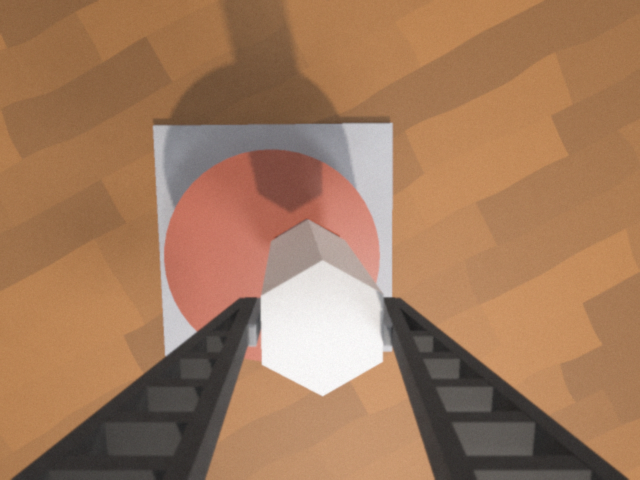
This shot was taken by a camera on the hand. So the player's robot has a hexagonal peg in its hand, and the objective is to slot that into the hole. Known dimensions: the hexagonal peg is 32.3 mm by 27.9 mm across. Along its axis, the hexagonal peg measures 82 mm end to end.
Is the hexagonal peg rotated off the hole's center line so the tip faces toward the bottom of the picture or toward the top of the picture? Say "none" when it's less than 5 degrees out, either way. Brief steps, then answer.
Tip at (308, 261)
50 mm back along its center line: (315, 294)
If it were straight, that would be at (312, 290)
The difference has a component of 4.0 px toward the bottom of the picture
At about 3.41 px/mm, that's 4.0 / 3.41 = 1.2 mm
Its tail end leans asin(1.2 / 50) = 1° that way, so its tip points toward the top of the picture
So: none
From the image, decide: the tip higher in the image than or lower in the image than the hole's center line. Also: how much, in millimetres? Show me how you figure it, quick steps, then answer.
Tip at (308, 261), hole at (307, 254)
Gap along the axis ≈ 38.6 mm
Pushed straight in, it lands at (306, 247)
Its miss has a component of 7.6 px toward the top of the picture
Scale that way ≈ 2.19 px/mm
Offset = 7.6 / 2.19 = 3.5 mm
So: higher, 3.5 mm
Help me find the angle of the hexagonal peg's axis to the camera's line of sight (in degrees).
11 degrees
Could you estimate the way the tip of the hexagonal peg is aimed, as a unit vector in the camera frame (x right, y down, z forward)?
[-0.06, -0.15, 0.99]
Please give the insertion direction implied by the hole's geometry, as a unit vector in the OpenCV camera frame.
[-0.05, -0.13, 0.99]
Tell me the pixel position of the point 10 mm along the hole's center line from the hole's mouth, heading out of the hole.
(307, 258)
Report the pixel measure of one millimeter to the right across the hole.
2.2
